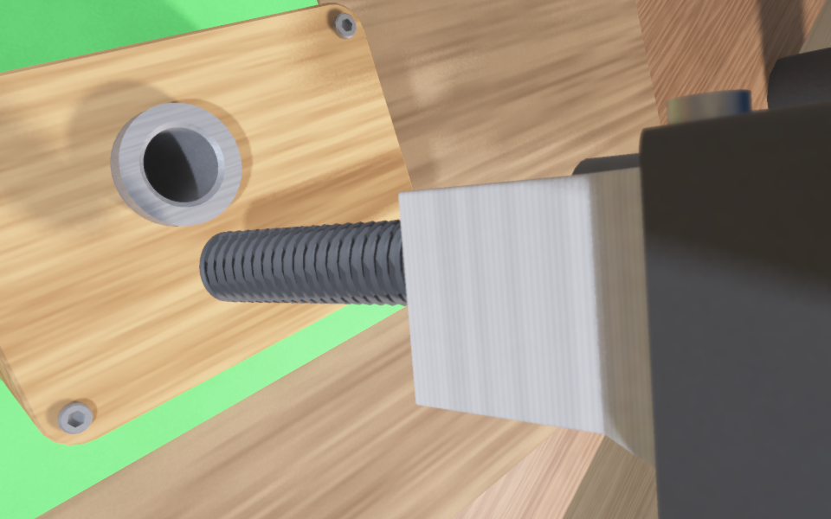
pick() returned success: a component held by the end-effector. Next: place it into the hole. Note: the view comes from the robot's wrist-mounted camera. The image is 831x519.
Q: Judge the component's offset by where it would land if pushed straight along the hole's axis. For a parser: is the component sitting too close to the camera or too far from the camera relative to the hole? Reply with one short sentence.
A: It is too far from the camera.
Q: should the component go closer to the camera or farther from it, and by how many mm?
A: closer to the camera, 1.3 mm
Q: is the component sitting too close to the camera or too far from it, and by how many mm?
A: too far from the camera, 1.3 mm
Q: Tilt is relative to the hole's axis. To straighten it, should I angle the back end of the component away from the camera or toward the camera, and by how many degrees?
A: Toward the camera, 19 degrees
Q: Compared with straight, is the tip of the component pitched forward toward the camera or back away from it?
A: The tip is pitched forward toward the camera.
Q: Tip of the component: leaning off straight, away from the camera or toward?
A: Toward
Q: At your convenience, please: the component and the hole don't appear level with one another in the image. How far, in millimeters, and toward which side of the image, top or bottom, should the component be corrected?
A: Toward the top, 17.8 mm
